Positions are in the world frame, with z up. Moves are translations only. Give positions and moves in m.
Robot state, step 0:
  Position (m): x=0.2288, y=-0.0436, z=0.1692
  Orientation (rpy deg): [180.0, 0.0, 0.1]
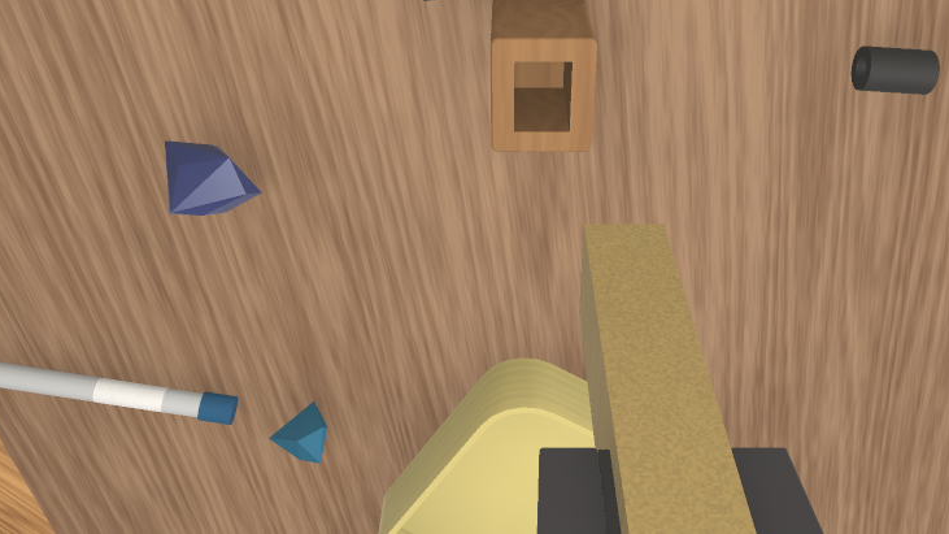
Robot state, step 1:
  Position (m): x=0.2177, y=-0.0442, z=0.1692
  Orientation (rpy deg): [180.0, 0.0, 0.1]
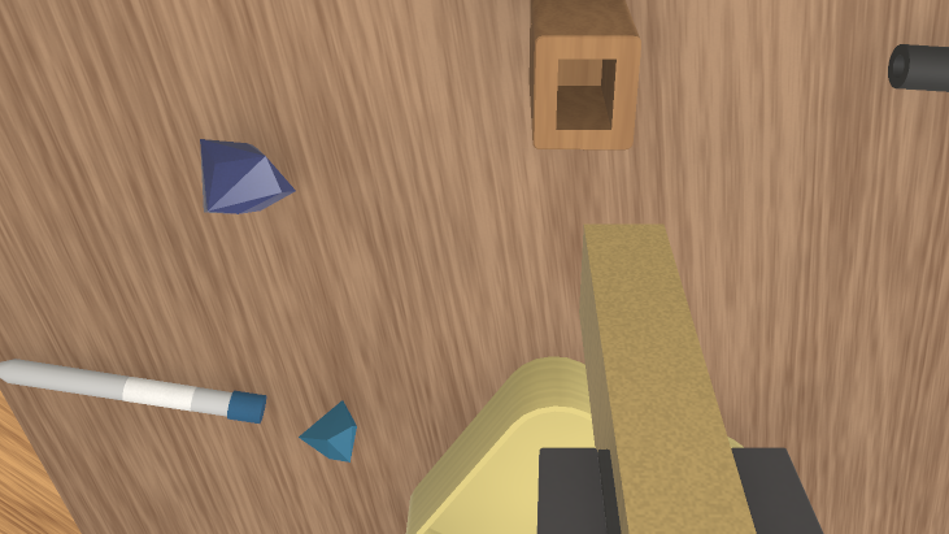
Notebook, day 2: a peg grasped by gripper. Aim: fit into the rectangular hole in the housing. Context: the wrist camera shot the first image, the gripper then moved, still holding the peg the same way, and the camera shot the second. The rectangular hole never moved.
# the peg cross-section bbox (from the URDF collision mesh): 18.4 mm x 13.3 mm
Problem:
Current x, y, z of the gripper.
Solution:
x=0.2177, y=-0.0442, z=0.1692
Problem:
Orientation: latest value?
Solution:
[180.0, 0.0, 0.1]
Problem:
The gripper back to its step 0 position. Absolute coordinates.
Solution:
x=0.2288, y=-0.0436, z=0.1692
